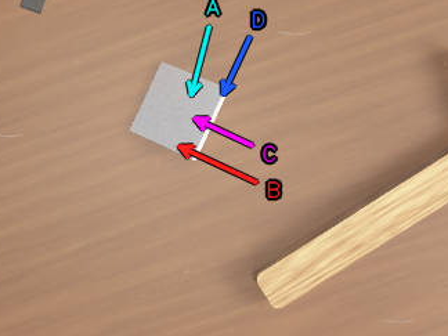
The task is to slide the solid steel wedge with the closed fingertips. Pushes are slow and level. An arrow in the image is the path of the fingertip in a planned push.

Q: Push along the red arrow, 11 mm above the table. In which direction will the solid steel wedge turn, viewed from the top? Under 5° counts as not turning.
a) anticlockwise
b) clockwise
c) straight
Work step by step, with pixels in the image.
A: The push goes from (256, 182) to (180, 146).
In the image, it goes mostly left.
The center of mass is at (186, 114).
The push's line passes below the center of mass.
Pushing left, below the center of mass, turns it clockwise.
Answer: b
